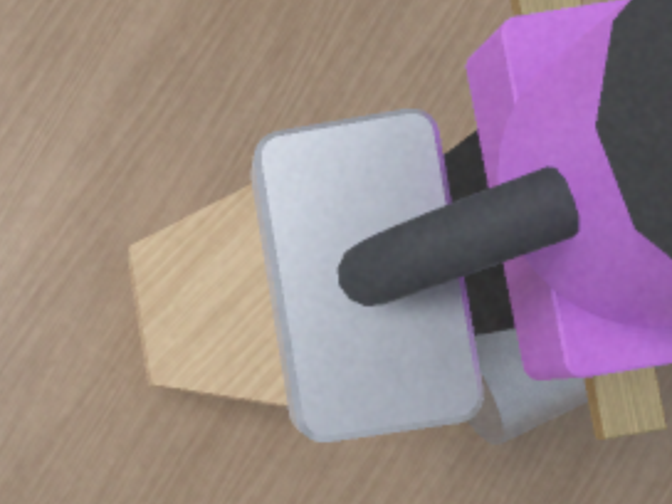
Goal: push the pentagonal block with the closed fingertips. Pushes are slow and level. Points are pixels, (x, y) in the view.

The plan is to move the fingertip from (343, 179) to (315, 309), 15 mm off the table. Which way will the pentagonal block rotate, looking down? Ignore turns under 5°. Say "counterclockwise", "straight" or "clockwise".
clockwise

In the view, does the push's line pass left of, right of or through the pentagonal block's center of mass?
Right of it
